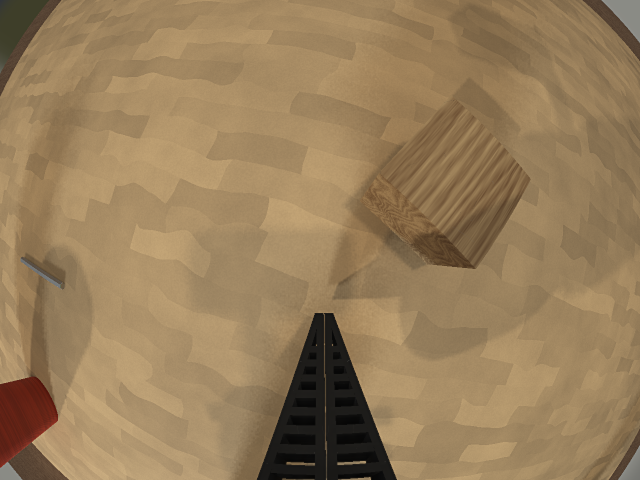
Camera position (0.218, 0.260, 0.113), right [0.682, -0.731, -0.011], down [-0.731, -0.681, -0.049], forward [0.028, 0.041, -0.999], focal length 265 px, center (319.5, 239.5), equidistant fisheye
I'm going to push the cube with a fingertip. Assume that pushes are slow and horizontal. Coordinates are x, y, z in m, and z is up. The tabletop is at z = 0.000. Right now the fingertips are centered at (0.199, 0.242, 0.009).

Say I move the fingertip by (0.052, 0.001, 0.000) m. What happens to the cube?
It slides along with almost no turn.

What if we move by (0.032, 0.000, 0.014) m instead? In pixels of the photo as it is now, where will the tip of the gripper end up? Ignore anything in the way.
(386, 260)

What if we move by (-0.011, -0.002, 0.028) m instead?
(305, 367)
